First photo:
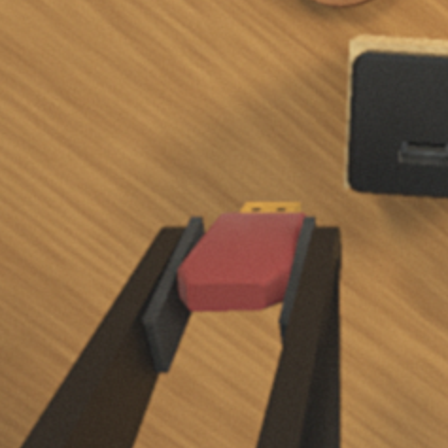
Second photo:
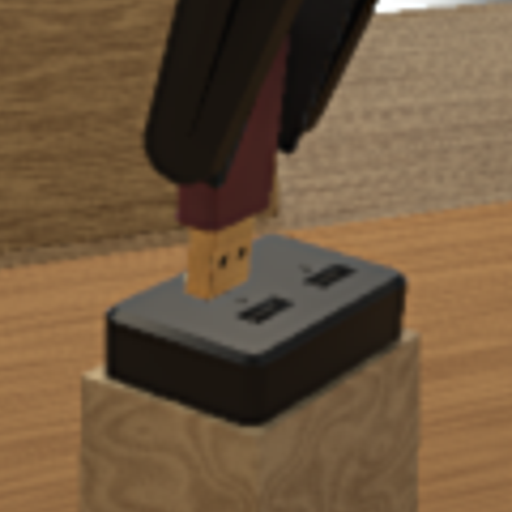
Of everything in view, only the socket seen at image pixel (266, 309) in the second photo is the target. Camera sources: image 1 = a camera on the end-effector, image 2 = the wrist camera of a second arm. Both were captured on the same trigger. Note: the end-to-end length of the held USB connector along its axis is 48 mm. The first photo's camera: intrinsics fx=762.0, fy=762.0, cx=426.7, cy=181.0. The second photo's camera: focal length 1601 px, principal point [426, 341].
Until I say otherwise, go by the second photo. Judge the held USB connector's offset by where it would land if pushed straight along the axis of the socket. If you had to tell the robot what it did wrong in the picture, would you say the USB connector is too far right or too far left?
I'd say it's too far left.
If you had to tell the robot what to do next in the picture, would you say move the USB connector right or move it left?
I'd say move it right.
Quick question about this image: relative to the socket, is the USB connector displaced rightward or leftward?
It's displaced leftward.
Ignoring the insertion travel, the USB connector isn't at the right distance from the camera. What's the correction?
Move it farther from the camera.
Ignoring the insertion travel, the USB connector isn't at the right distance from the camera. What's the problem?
It's too close to the camera.
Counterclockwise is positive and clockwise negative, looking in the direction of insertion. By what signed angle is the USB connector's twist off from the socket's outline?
+4°
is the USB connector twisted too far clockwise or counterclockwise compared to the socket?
counterclockwise
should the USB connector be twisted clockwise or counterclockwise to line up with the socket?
clockwise
